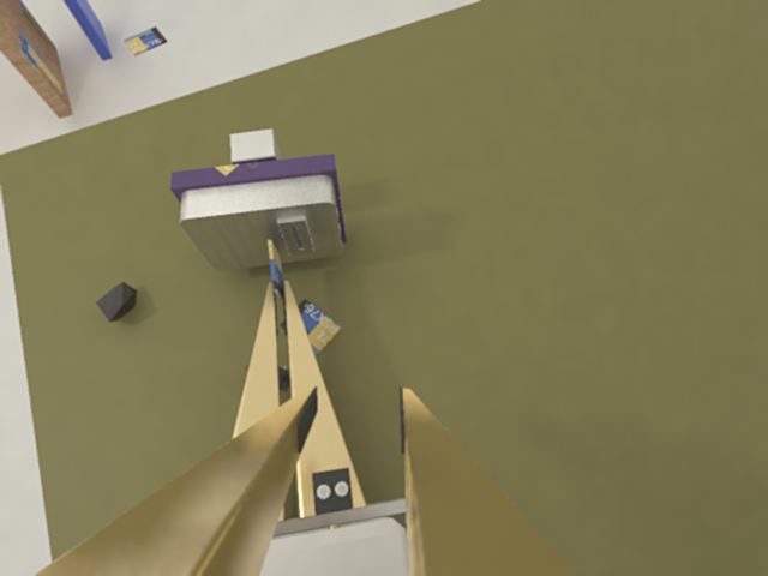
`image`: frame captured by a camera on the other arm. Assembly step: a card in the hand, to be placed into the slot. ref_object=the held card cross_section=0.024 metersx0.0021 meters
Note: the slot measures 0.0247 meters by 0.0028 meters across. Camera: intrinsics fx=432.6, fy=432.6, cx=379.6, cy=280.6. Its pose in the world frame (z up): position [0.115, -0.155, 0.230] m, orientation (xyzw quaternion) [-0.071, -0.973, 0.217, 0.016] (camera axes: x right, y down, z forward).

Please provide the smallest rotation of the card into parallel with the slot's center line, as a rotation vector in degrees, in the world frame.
[1, 0, -3]

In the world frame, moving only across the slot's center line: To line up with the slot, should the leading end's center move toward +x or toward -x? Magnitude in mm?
-x, 15 mm

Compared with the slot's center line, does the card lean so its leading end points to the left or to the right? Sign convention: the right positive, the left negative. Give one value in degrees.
-3

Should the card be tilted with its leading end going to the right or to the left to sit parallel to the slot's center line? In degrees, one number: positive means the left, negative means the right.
-3

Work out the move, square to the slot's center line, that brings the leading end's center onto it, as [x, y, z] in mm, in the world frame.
[-15.2, 0.0, 8.3]

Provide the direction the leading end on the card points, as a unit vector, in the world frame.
[0.06, -1.00, 0.02]

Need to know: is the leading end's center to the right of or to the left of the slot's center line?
left

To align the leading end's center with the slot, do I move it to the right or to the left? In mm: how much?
right, 14 mm

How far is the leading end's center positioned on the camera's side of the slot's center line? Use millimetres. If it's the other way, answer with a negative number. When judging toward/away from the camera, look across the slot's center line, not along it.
-11

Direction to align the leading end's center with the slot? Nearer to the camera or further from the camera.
nearer

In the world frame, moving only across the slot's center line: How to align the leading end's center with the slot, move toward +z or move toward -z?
+z

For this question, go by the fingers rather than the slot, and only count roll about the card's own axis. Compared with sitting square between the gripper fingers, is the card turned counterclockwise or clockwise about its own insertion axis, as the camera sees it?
Counterclockwise

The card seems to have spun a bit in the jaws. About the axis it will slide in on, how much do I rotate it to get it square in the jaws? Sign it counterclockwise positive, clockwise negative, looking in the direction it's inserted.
-13°
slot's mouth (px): [297, 238]
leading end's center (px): [274, 249]
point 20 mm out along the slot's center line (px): [299, 268]
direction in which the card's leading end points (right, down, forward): [-0.20, -0.89, 0.40]
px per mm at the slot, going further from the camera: 0.9
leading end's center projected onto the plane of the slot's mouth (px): [274, 248]
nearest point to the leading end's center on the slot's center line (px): [297, 239]
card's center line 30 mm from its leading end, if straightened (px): [276, 294]
